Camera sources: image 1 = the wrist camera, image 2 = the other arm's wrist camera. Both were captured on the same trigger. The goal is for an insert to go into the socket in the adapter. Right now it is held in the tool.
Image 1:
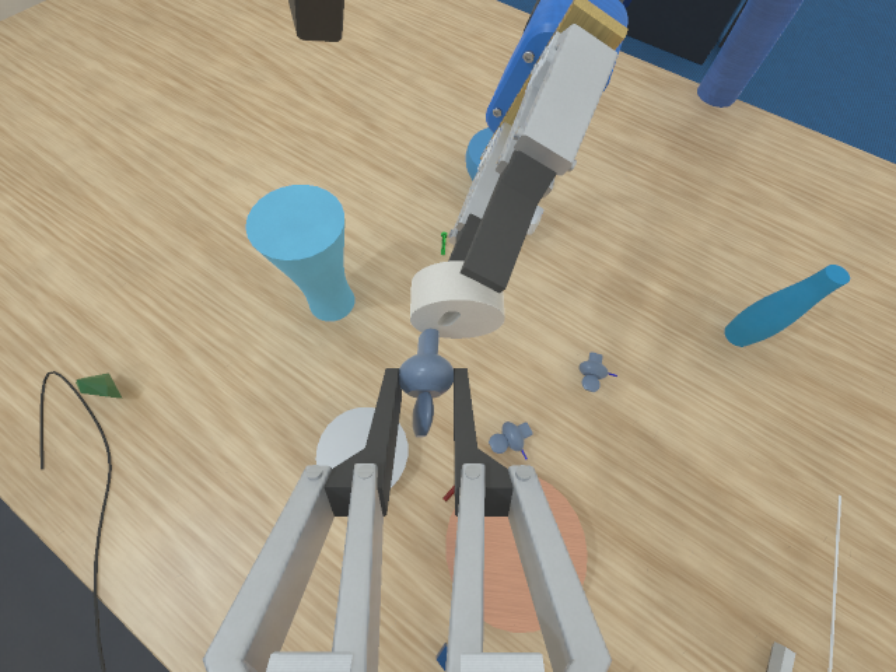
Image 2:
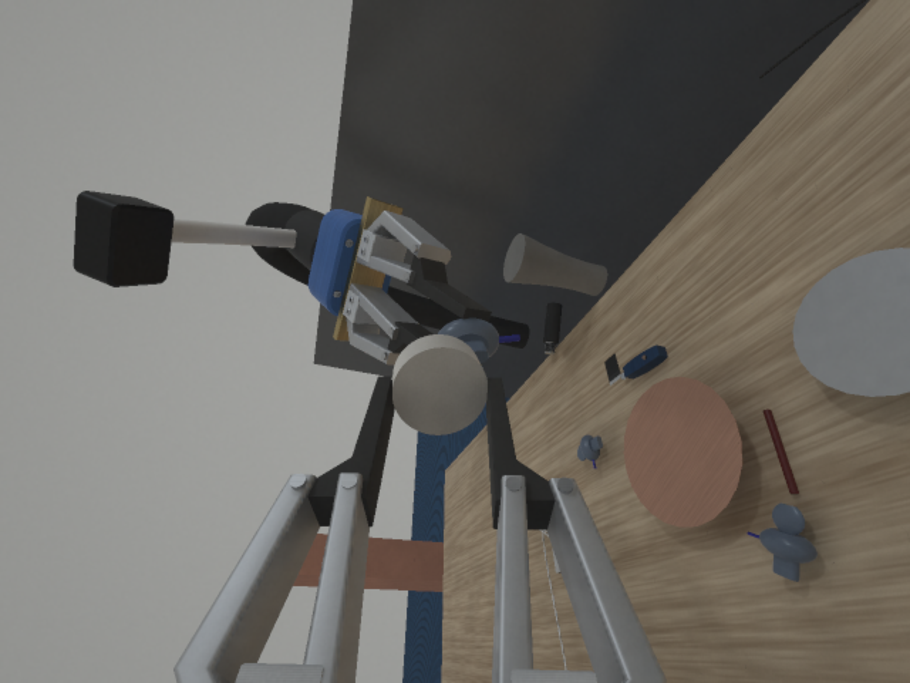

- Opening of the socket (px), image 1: (448, 318)
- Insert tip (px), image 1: (428, 334)
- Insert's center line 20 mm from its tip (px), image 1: (425, 379)
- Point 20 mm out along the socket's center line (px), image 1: (448, 368)
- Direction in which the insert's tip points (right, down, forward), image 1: [0.05, -0.93, 0.36]
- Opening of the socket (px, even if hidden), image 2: (434, 367)
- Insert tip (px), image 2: (472, 357)
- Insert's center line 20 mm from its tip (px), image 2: (467, 340)
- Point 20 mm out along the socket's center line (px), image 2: (430, 351)
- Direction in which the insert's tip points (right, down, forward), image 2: [0.10, 0.37, -0.93]
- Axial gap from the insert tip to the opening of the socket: 0.4 mm
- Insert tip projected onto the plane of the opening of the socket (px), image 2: (473, 358)
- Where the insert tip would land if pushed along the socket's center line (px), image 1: (428, 333)
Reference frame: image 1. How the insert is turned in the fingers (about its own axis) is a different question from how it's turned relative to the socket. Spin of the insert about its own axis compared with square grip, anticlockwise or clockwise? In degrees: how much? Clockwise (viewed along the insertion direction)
22° clockwise
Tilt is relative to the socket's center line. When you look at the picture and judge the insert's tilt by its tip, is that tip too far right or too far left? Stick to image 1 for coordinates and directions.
The tip is too far right.
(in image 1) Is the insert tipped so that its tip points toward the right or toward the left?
Its tip points toward the right.
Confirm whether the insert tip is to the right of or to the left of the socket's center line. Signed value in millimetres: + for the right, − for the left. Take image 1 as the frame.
-8.0
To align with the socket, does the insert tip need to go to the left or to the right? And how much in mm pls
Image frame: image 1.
8.0 mm right
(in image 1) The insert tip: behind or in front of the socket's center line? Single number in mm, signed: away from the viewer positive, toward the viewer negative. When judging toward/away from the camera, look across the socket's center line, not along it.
14.9
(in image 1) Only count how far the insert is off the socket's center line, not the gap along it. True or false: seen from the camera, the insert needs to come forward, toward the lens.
True
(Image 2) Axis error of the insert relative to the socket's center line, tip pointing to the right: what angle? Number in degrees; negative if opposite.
-3
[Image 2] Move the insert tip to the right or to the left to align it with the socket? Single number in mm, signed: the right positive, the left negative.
-16.8
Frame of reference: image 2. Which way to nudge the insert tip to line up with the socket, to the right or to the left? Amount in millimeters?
16.8 mm left
